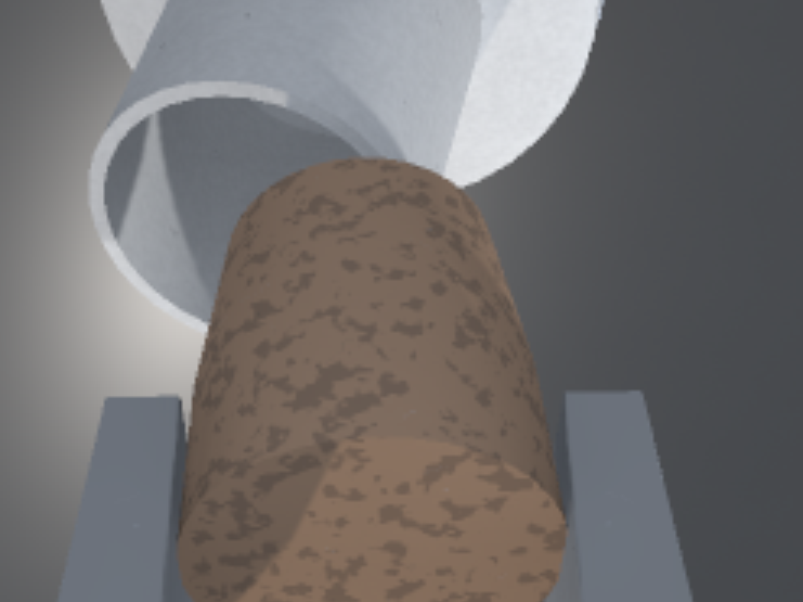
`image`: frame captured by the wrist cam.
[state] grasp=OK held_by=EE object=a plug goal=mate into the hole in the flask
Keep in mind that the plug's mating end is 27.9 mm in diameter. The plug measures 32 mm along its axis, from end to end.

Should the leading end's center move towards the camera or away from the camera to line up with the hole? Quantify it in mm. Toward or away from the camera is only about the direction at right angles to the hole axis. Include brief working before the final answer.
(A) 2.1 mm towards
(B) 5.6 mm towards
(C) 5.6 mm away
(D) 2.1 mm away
Leading end at [358, 261], hole at [251, 227]
Gap along the axis ≈ 5.3 mm
Pushed straight in, it lands at [371, 221]
Its miss has a component of 46.6 px towards the camera
Scale that way ≈ 8.36 px/mm
Offset = 46.6 / 8.36 = 5.6 mm
So: C
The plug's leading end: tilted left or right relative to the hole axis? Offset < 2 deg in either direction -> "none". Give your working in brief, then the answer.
Leading end at [358, 261]
30 mm back along its center line: [370, 542]
If it were straight, that would be at [274, 527]
The difference has a component of 95.1 px right
At about 13.03 px/mm, that's 95.1 / 13.03 = 7.3 mm
Its tail end leans asin(7.3 / 30) = 14° that way, so its leading end points left
So: left
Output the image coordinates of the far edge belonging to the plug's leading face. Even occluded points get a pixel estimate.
[324, 349]
